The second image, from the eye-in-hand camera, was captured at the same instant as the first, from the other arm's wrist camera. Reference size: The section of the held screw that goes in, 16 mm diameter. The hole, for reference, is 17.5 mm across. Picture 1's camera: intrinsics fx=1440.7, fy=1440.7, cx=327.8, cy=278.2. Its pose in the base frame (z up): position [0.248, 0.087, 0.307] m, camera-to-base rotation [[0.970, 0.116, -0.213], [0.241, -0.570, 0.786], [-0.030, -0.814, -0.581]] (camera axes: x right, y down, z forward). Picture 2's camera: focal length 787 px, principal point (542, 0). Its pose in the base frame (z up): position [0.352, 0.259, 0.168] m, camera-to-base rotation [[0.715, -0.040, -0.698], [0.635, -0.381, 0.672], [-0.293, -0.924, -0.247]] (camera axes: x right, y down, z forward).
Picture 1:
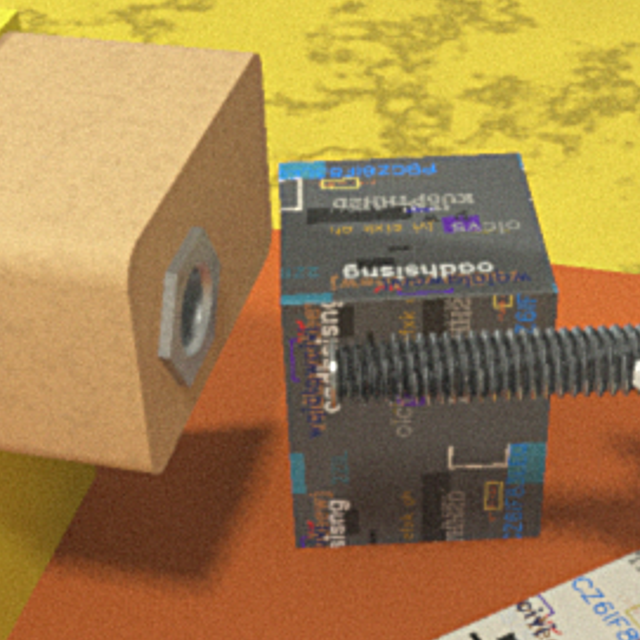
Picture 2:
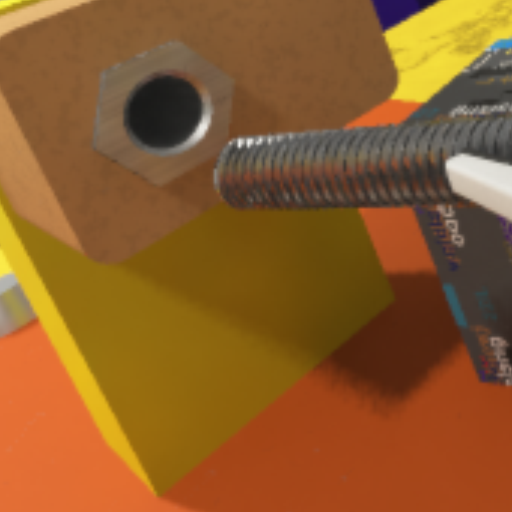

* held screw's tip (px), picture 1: (329, 372)
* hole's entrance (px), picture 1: (196, 308)
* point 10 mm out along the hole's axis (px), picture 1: (241, 314)
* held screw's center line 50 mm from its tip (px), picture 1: (561, 362)
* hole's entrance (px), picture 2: (169, 112)
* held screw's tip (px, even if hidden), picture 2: (242, 173)
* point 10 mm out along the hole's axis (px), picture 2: (185, 115)
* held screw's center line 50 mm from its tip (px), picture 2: (424, 163)
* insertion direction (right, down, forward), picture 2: [-0.72, 0.04, 0.70]
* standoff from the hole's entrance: 29.0 mm
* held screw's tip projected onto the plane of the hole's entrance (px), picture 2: (189, 159)
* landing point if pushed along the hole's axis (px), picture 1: (200, 355)
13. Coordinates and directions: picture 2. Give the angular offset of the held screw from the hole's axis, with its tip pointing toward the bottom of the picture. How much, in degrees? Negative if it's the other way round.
10
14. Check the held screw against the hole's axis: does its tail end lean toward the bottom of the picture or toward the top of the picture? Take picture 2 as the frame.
up
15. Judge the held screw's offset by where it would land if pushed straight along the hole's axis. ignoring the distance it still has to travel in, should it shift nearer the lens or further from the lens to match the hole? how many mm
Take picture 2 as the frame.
nearer the lens, 8.0 mm
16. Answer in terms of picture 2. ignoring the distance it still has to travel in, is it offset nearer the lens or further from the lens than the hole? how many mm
further from the lens, 8.0 mm
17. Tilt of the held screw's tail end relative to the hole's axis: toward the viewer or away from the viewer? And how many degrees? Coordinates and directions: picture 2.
away, 12°
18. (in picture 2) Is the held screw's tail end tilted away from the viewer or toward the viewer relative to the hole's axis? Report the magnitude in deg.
away, 12°
